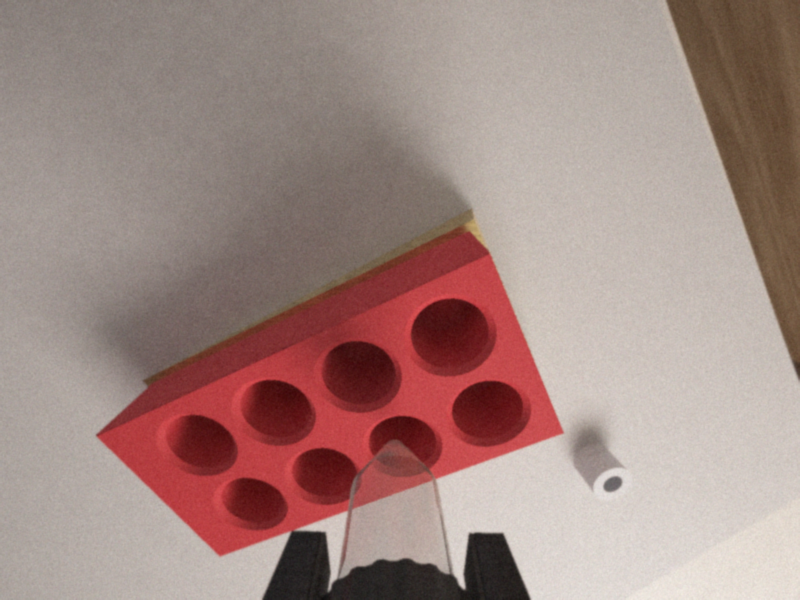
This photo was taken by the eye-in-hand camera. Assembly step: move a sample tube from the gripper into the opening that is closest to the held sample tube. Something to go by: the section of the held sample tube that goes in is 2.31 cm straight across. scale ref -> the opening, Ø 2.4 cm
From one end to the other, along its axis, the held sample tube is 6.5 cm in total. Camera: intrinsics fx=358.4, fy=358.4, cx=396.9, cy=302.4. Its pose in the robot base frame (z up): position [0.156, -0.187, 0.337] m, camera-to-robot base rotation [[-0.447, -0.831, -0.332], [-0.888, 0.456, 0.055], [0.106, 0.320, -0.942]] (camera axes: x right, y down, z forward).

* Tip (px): x=394, y=448
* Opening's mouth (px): x=402, y=447
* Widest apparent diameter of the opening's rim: 69 px
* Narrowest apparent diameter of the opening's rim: 53 px
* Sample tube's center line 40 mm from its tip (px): x=395, y=562
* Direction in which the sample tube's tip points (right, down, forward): [-0.01, -0.20, 0.98]
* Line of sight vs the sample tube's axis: 33°
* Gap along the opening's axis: 8.5 mm
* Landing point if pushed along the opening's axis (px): x=394, y=429
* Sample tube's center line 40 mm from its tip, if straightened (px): x=392, y=588

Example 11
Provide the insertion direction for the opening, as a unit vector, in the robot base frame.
[0.00, -0.13, -0.99]

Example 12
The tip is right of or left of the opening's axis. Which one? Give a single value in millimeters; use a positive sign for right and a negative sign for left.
-2.6

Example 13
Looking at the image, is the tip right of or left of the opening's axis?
Left

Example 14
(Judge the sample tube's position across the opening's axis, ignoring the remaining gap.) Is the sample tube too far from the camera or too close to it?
Too close to the camera, by 7.9 mm.

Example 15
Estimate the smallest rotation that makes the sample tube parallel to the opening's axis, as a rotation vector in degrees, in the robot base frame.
[-6, -9, 1]

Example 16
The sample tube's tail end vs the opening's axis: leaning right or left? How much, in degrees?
Right, 1°

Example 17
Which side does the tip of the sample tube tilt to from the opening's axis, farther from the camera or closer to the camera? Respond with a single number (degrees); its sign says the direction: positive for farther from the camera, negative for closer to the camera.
11

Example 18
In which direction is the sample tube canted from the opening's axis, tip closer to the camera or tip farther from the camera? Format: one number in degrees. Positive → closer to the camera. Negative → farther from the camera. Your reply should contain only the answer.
-11

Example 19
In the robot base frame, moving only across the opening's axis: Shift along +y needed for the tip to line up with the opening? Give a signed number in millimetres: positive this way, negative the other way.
1.2
